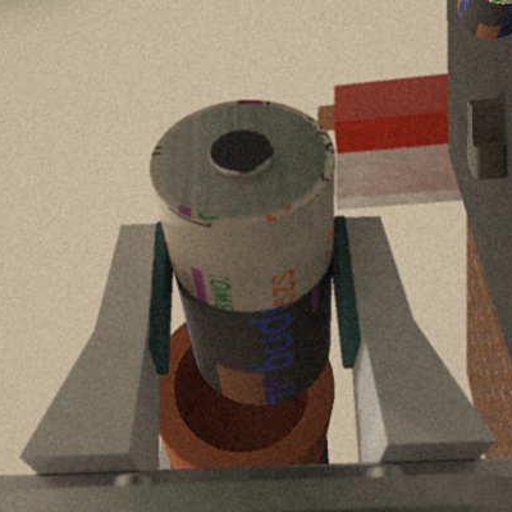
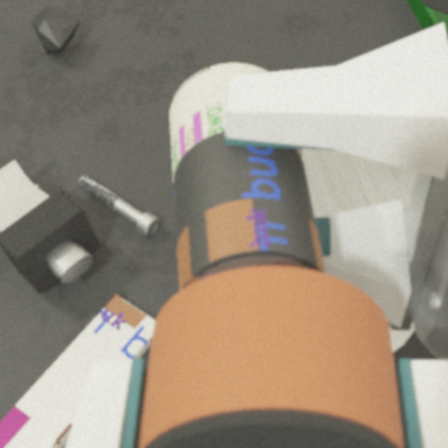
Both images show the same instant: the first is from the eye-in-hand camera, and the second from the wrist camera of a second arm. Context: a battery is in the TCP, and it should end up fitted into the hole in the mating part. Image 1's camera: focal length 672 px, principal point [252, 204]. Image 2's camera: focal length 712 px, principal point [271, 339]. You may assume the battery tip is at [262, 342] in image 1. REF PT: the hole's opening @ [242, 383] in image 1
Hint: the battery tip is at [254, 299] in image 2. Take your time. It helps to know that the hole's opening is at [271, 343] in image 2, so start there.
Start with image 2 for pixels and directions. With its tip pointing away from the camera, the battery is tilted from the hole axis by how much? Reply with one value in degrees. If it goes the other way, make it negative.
3
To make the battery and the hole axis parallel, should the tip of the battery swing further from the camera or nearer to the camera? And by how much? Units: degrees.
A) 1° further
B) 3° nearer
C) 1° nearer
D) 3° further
B
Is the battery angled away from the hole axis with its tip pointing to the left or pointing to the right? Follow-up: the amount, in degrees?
Right, 7°
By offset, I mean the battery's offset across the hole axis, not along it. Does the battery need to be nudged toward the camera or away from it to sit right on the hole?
Toward it
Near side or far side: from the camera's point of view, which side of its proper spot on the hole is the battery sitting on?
Far side
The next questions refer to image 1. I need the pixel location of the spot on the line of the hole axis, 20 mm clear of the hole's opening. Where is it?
[239, 349]
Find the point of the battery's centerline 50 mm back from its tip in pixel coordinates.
[246, 198]
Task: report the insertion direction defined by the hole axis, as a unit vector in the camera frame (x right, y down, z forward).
[0.02, 0.61, 0.80]
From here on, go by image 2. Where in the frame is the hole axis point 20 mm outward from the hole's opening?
[271, 268]
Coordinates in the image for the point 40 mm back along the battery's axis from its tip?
[238, 171]
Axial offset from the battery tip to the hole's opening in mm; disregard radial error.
16 mm
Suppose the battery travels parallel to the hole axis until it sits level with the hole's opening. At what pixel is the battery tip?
[253, 357]
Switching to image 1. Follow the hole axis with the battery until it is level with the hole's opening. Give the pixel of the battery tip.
[262, 369]
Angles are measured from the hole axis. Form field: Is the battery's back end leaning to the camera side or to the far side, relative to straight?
The back end leans 7° to the far side.
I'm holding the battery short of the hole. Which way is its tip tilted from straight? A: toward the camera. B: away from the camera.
A
